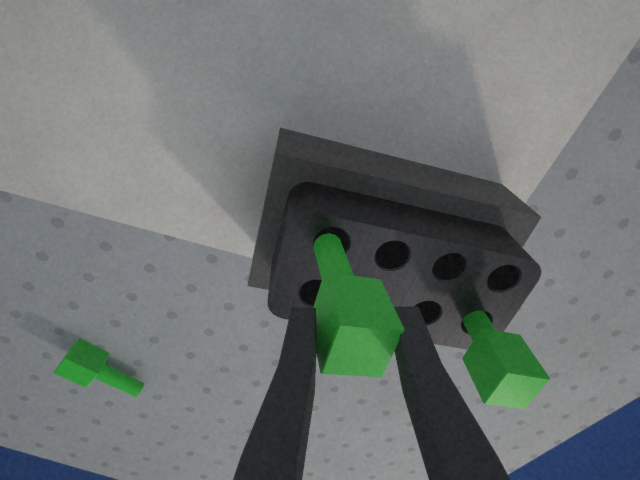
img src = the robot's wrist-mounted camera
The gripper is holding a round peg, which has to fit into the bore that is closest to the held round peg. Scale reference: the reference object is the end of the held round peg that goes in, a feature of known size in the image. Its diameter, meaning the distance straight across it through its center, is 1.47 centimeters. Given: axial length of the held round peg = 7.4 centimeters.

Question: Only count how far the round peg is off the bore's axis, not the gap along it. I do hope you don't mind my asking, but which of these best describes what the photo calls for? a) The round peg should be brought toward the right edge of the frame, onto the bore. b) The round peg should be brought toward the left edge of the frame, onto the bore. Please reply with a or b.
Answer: a
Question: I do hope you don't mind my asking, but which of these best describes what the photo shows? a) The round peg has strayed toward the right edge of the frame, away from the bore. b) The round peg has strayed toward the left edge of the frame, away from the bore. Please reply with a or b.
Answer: b
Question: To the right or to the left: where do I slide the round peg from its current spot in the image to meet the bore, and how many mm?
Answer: To the right, 3 mm
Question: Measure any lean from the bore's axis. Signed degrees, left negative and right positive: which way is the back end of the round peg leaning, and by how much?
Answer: +6°
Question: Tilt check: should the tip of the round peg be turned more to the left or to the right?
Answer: right
